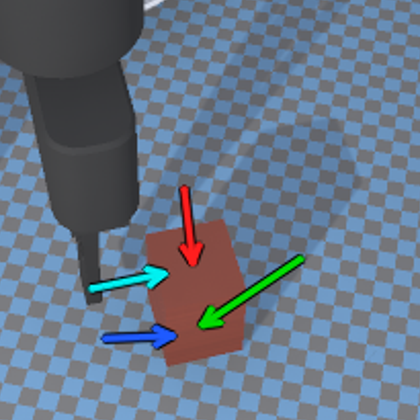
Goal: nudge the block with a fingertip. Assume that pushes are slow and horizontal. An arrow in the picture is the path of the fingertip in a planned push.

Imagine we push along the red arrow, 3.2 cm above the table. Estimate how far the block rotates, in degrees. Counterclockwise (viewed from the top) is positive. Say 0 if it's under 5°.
0
